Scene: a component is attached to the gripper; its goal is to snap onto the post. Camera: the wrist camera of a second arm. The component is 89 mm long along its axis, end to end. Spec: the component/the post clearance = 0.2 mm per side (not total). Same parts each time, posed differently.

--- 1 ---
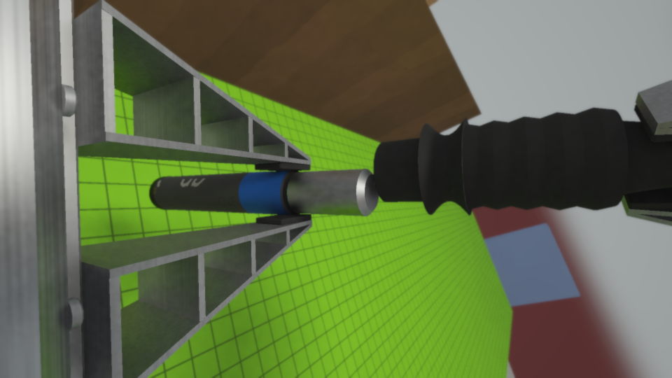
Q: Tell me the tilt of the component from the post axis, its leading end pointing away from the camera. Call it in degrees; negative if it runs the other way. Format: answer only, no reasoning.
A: 0
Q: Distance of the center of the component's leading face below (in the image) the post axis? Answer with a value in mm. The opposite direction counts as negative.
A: -7.1
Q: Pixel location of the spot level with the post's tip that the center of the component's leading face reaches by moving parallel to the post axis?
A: [380, 172]
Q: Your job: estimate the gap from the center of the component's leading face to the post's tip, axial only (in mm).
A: 1.8 mm

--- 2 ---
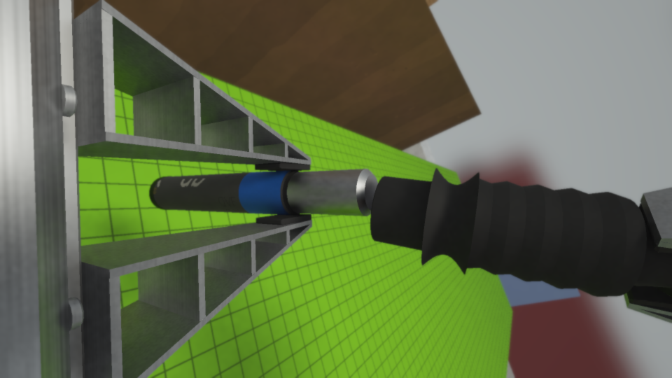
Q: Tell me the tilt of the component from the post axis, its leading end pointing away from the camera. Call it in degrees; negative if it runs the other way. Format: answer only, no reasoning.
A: -8
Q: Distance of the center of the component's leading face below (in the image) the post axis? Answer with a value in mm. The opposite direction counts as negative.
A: 5.4
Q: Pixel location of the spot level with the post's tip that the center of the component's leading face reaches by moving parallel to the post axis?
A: [370, 208]
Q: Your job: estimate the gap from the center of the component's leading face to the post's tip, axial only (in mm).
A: 3.5 mm

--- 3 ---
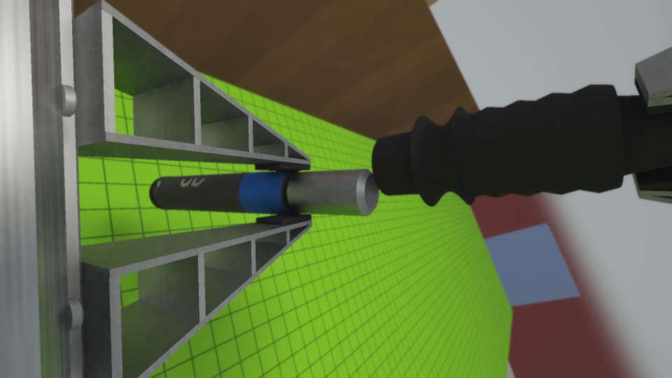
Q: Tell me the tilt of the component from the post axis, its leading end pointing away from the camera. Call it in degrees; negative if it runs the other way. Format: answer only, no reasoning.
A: 7
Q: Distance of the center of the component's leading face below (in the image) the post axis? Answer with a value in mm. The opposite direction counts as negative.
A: -9.1
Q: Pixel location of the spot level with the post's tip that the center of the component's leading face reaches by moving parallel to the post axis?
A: [382, 166]
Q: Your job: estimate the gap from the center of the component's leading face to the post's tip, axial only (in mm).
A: 1.7 mm

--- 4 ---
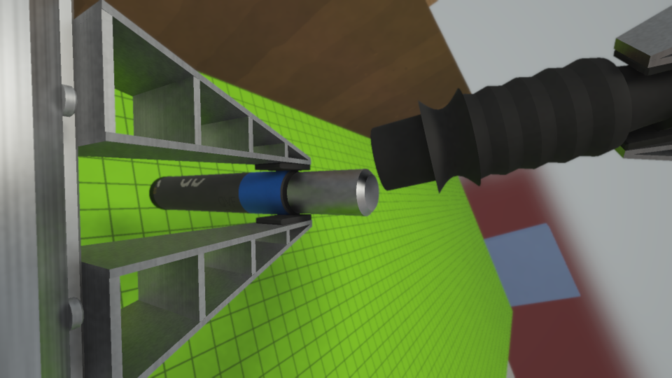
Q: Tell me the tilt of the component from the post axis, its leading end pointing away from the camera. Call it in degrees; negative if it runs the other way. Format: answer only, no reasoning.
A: -11
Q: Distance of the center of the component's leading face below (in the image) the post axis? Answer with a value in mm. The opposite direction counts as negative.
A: -11.1
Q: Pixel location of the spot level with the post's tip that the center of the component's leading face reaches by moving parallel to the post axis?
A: [371, 160]
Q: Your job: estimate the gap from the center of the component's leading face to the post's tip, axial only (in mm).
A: 3.0 mm

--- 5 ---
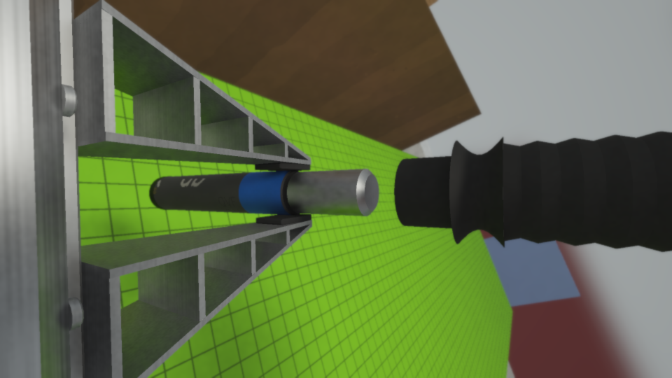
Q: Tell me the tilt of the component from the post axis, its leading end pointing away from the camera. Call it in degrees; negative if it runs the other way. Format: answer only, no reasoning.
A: 0
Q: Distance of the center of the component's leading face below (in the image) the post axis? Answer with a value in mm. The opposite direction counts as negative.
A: 0.0
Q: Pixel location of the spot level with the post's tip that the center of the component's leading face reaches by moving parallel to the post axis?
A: [372, 192]
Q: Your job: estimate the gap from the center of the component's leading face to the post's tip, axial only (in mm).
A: 11.6 mm
